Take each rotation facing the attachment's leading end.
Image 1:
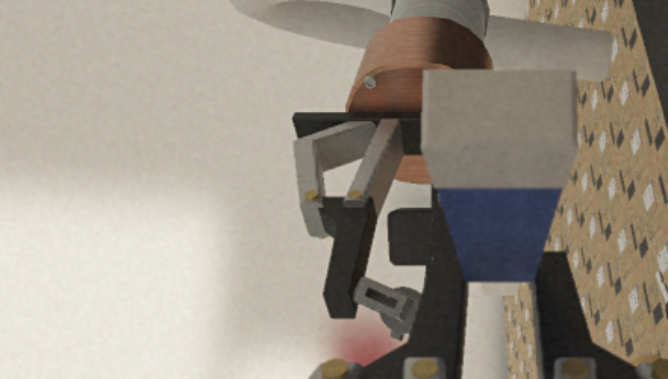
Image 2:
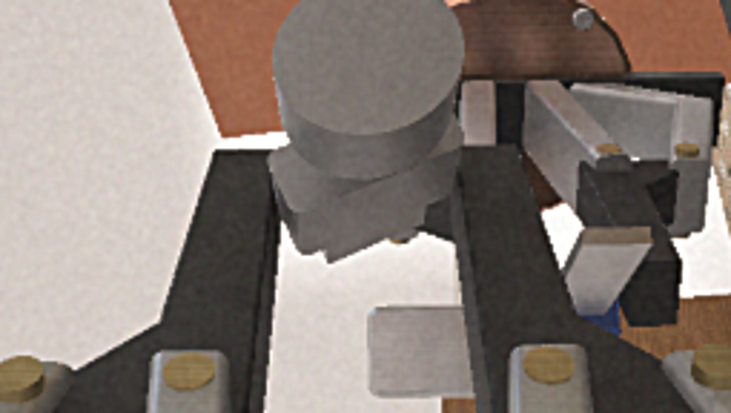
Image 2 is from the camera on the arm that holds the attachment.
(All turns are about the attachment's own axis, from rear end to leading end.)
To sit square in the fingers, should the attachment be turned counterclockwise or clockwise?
Counterclockwise
